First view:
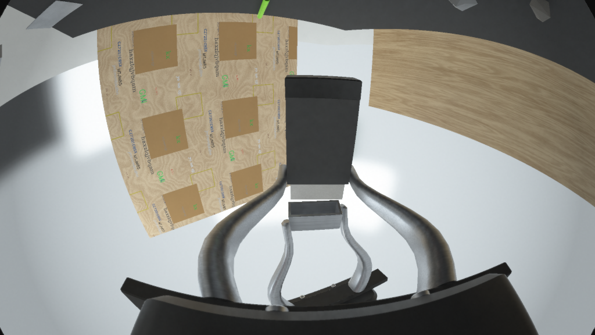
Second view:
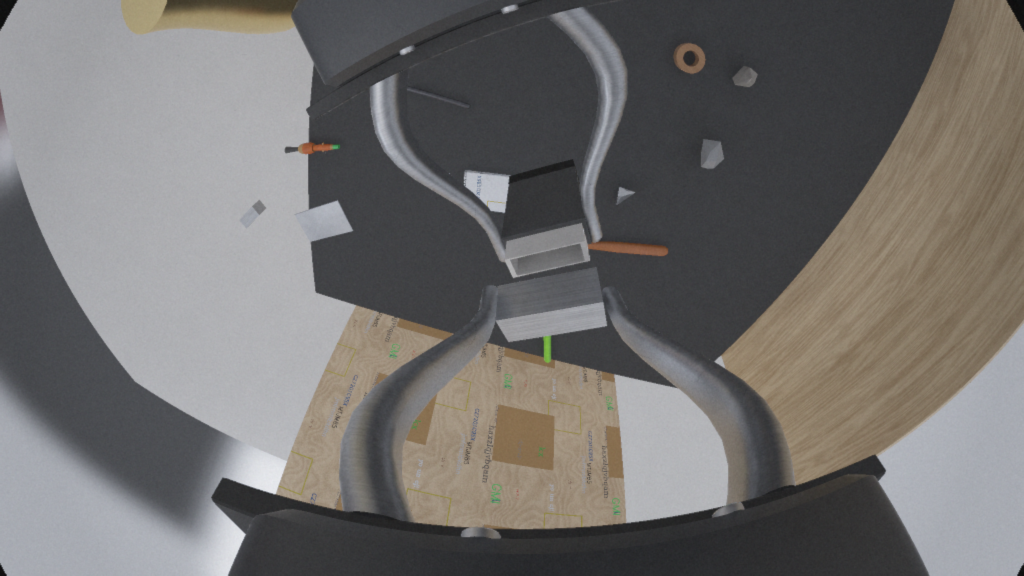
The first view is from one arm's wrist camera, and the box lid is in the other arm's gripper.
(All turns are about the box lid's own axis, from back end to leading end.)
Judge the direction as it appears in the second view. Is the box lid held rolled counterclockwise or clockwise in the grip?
counterclockwise

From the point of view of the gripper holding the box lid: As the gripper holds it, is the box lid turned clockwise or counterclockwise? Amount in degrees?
17° counterclockwise

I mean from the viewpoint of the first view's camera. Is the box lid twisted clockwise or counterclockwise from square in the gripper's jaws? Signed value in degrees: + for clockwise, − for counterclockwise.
17

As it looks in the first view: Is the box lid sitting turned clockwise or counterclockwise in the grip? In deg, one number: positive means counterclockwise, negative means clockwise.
-17

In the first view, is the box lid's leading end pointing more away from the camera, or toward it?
toward
